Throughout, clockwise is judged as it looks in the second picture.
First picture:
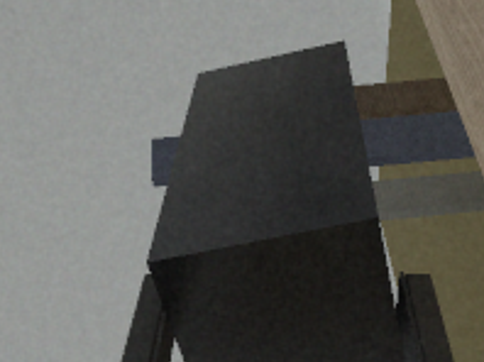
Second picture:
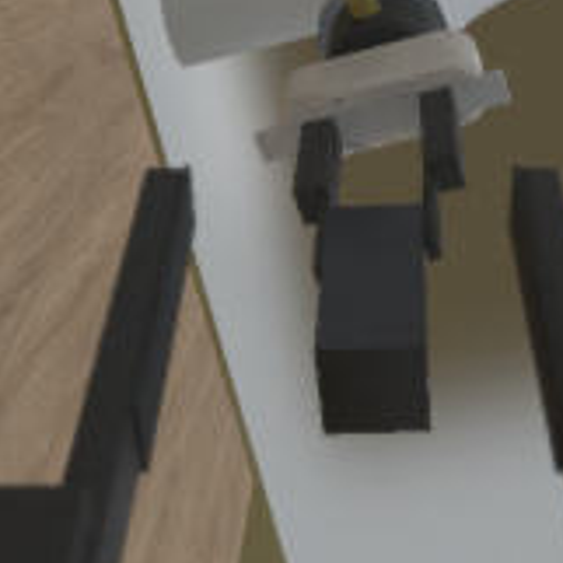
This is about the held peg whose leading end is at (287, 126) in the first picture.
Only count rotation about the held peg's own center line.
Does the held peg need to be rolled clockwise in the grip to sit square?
No
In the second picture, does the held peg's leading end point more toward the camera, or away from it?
Toward
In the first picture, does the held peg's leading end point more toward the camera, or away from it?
Away
